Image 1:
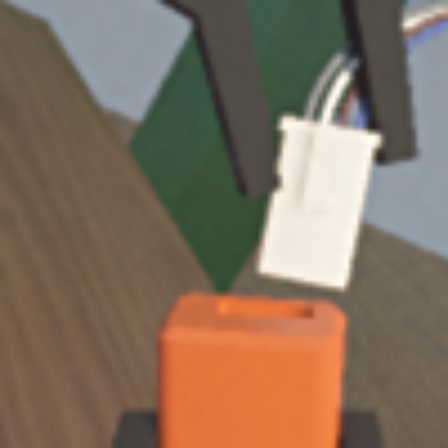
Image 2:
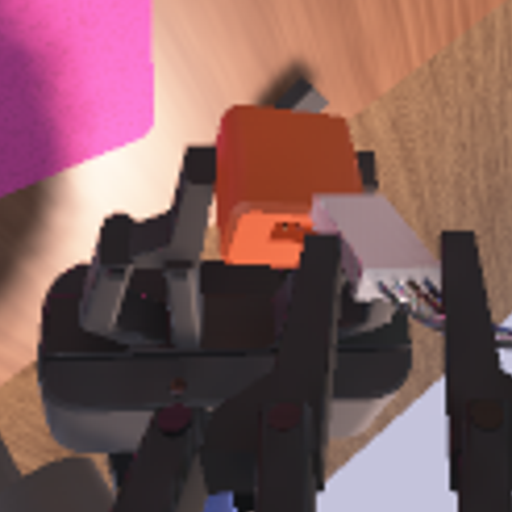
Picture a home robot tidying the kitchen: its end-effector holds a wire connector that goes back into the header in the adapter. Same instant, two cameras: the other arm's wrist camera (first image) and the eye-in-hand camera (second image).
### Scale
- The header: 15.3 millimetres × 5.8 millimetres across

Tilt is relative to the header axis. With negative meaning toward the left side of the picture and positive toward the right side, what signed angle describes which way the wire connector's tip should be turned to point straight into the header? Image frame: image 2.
+14°
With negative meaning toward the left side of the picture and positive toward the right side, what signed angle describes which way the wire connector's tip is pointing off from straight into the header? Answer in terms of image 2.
-14°
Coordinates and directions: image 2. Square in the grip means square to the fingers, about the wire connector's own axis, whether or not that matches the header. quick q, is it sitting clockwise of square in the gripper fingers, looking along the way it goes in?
yes
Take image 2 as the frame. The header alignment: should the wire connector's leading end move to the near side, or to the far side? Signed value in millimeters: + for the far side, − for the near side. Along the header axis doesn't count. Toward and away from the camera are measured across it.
+8
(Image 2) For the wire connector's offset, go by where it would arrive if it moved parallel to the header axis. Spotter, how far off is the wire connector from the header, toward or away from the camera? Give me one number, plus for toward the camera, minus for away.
+8 mm
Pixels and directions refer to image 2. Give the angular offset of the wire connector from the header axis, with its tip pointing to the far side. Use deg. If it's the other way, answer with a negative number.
+14
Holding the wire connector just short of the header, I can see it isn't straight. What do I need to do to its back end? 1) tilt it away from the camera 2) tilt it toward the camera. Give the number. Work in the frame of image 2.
1
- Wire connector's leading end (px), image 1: (301, 280)
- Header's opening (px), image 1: (266, 309)
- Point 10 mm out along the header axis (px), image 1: (268, 251)
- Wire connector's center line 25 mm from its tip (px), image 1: (329, 137)
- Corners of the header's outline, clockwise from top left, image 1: (222, 300), (314, 306), (312, 319), (217, 312)
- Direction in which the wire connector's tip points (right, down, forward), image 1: [-0.19, 0.98, 0.03]
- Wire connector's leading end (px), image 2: (347, 206)
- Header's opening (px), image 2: (308, 233)
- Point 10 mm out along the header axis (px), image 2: (314, 273)
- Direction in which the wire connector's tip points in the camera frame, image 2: [-0.43, -0.41, 0.81]
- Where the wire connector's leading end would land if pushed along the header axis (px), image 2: (345, 199)
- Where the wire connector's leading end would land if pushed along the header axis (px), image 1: (300, 289)
